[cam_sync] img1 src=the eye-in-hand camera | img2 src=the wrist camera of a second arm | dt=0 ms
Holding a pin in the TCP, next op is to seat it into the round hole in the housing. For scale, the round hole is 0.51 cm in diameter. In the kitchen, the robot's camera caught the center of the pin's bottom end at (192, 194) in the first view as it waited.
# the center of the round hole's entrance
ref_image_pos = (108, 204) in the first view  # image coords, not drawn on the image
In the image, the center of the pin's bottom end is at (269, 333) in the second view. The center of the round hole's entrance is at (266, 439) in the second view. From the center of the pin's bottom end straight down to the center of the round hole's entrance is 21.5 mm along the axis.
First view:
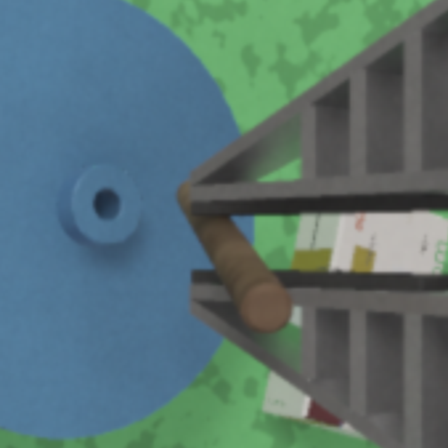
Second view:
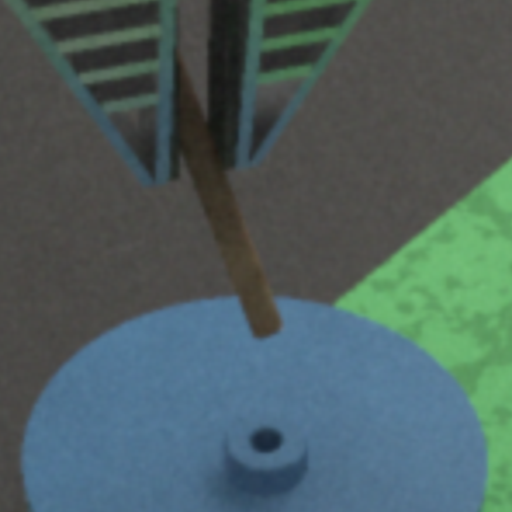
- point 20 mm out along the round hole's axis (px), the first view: (181, 195)
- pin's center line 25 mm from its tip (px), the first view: (217, 233)
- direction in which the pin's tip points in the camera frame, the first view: [0.08, -0.22, 0.97]
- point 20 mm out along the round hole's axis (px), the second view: (268, 337)
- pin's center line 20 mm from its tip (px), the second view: (218, 200)
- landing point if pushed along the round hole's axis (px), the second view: (267, 443)
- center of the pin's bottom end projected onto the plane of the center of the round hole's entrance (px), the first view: (113, 205)

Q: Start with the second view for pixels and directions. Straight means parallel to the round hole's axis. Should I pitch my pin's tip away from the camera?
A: Yes.

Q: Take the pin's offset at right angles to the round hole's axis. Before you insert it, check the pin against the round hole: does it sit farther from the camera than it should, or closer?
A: Closer

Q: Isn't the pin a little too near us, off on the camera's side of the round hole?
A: Yes

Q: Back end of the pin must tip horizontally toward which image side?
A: Right
